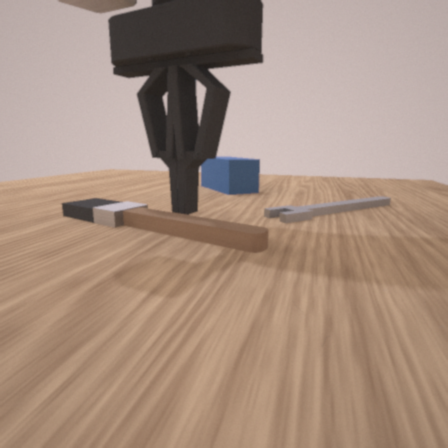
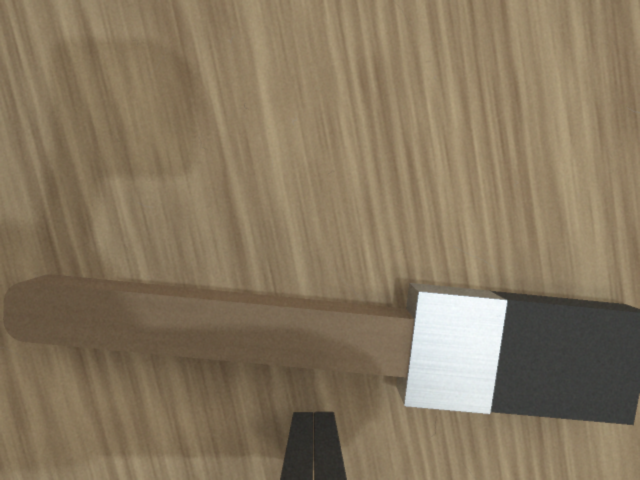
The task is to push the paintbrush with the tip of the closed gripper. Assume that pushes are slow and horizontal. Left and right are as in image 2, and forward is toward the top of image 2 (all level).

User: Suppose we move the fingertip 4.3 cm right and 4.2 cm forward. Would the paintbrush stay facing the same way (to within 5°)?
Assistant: No.
